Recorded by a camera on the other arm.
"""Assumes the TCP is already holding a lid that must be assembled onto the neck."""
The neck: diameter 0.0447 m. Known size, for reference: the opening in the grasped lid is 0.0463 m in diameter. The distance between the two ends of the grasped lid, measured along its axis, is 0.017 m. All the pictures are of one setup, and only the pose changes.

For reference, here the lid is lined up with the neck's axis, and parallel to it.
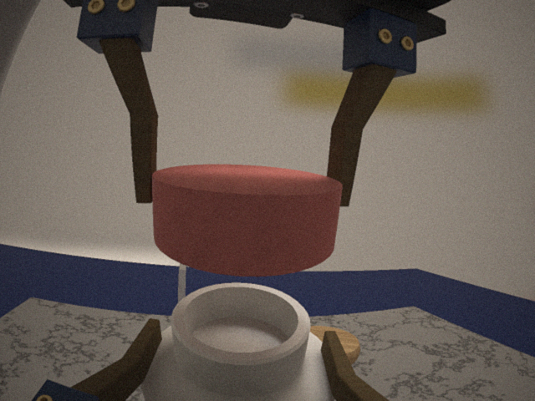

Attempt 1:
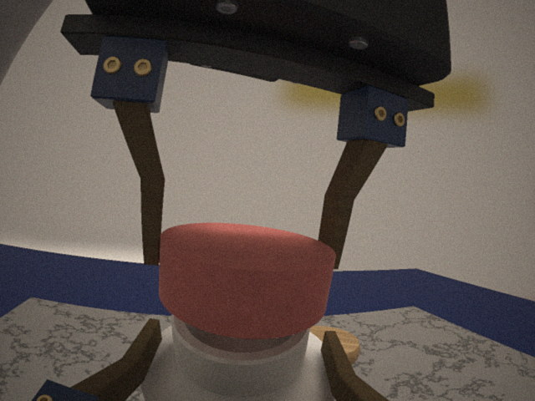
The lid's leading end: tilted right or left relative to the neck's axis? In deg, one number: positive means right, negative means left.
-3
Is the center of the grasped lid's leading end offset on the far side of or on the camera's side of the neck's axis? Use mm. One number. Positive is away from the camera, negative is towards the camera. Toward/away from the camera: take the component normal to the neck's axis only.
-0.6
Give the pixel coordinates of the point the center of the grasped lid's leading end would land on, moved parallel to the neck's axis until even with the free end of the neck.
(241, 315)
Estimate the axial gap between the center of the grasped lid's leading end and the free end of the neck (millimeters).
8.0 mm
